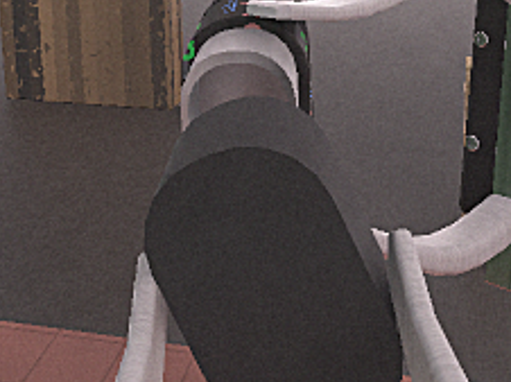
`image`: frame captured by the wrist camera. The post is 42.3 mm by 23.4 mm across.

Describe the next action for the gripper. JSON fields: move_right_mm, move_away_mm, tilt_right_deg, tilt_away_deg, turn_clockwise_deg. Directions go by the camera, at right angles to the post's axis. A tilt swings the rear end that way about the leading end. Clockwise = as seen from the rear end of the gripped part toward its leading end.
{"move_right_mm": -8.6, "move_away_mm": -0.5, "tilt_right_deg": 0, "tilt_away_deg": 0, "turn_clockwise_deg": 22}

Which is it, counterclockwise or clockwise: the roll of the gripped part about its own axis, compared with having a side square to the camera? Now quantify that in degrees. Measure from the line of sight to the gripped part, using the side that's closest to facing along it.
counterclockwise, 29°

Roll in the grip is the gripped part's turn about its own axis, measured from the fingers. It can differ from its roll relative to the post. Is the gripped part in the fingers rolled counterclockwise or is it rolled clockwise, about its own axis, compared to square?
counterclockwise
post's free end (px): [241, 152]
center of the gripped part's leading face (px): [278, 227]
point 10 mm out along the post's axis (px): [237, 172]
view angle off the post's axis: 22°
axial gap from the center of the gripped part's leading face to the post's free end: 29 mm
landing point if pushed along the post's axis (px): [283, 159]
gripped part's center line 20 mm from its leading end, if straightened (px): [274, 291]
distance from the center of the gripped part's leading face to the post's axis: 9 mm
